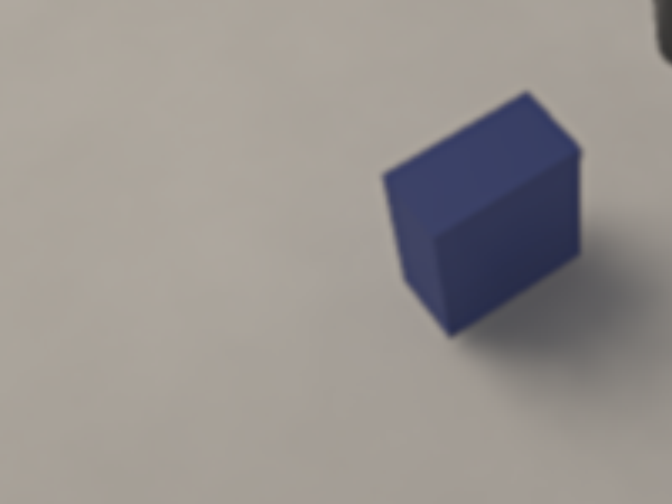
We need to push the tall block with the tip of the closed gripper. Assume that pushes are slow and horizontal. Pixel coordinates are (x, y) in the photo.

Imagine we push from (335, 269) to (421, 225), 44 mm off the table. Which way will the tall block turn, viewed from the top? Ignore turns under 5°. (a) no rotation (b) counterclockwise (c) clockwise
a

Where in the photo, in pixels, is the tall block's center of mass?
(487, 217)

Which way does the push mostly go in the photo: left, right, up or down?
right
